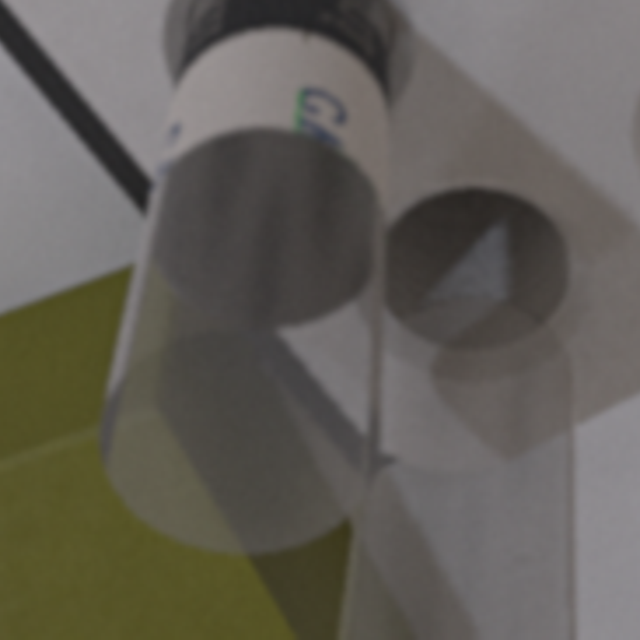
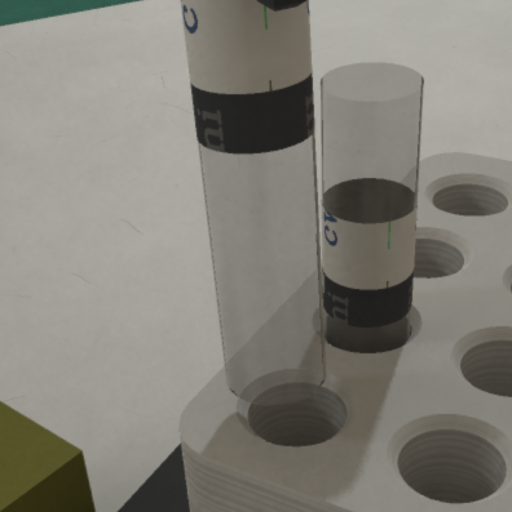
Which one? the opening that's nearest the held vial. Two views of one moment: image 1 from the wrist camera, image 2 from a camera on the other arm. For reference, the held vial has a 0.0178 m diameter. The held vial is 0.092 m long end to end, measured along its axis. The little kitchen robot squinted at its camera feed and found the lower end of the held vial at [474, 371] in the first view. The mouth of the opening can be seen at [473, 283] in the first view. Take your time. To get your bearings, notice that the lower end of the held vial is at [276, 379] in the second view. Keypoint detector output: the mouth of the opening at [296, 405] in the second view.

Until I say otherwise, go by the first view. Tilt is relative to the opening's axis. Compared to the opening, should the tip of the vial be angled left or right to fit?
Left.

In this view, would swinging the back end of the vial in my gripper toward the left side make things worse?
Yes

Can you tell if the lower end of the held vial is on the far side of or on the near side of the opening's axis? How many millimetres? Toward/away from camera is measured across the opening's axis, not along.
4 mm to the far side
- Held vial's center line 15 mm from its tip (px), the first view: [467, 490]
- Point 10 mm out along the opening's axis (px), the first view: [476, 353]
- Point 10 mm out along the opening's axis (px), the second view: [295, 362]
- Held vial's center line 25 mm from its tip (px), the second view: [266, 254]
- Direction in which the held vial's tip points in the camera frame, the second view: [0.08, 0.83, 0.56]
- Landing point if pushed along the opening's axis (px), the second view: [278, 412]
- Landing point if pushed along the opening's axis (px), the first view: [472, 317]
